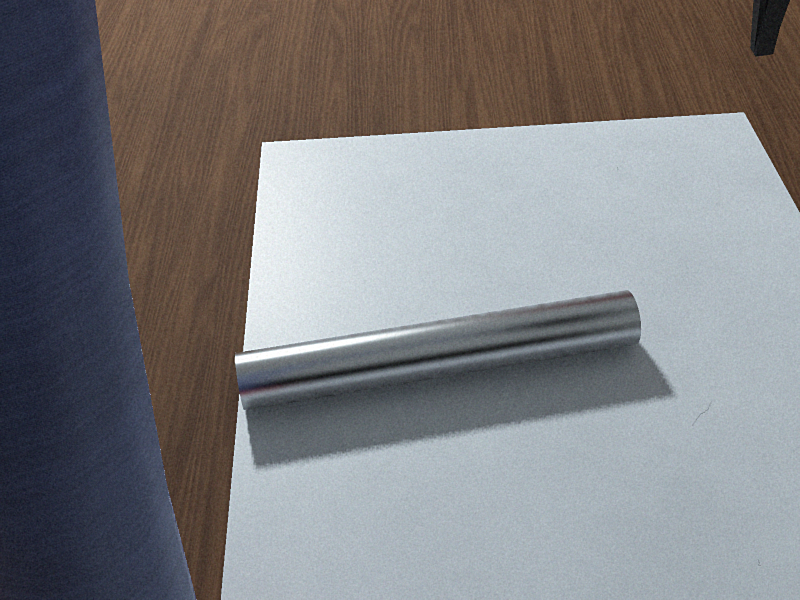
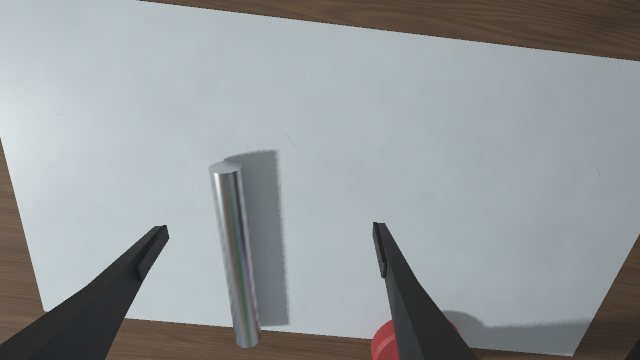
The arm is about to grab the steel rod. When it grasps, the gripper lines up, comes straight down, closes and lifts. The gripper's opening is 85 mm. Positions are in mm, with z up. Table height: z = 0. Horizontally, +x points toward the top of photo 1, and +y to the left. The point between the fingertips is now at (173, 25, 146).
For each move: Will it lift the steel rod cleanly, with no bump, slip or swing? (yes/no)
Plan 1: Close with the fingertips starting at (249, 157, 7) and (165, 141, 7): yes
